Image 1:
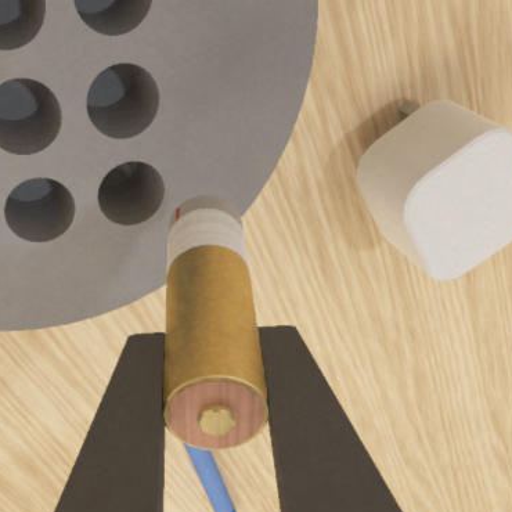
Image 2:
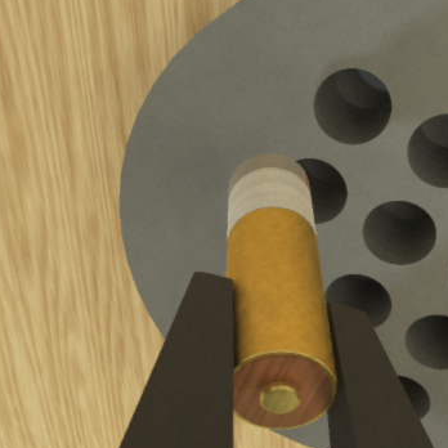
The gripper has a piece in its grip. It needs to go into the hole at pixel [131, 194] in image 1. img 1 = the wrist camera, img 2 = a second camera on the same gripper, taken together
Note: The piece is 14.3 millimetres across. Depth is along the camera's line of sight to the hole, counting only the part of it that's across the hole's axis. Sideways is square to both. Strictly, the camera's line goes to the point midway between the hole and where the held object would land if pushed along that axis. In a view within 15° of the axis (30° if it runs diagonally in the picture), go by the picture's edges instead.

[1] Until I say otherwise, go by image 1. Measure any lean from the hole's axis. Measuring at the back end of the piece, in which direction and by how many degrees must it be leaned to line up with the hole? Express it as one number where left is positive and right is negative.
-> -18°
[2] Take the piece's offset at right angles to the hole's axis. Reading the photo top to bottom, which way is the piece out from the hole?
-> Toward the top
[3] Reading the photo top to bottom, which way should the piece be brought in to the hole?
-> Toward the bottom
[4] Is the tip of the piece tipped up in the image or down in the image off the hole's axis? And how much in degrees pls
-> 2° up
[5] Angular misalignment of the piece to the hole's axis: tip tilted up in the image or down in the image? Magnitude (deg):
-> 2° up
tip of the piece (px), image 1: [205, 228]
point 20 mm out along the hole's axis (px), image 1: [155, 232]
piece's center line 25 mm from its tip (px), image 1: [209, 305]
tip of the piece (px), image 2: [268, 188]
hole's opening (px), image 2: [352, 107]
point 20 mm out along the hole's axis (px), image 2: [333, 142]
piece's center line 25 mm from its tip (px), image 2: [273, 272]
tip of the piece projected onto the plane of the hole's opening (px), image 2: [311, 123]
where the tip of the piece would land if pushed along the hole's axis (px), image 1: [155, 161]
